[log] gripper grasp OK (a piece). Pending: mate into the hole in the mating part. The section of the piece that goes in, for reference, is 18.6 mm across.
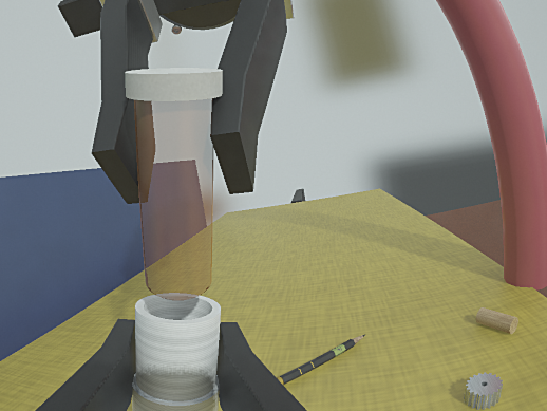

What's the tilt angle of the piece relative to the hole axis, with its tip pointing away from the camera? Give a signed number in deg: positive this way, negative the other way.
18
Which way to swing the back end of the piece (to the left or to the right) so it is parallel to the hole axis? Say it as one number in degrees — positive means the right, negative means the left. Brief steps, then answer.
Tip at (178, 282)
50 mm back along its center line: (174, 102)
If it were straight, that would be at (184, 103)
The difference has a component of 9.3 px to the left
At about 3.93 px/mm, that's 9.3 / 3.93 = 2.4 mm
Its back end leans asin(2.4 / 50) = 3° that way, so its tip points to the right
So: 3
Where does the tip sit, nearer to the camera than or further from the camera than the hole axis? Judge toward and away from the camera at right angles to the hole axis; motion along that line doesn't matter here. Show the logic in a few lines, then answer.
Tip at (178, 282), hole at (178, 306)
Gap along the axis ≈ 9.7 mm
Pushed straight in, it lands at (177, 313)
Its miss has a component of 7.0 px nearer to the camera
Scale that way ≈ 1.24 px/mm
Offset = 7.0 / 1.24 = 5.6 mm
So: Nearer
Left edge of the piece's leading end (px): (149, 282)
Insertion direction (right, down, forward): [-0.03, 1.00, 0.00]
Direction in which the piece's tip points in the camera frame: [0.01, 0.95, 0.32]
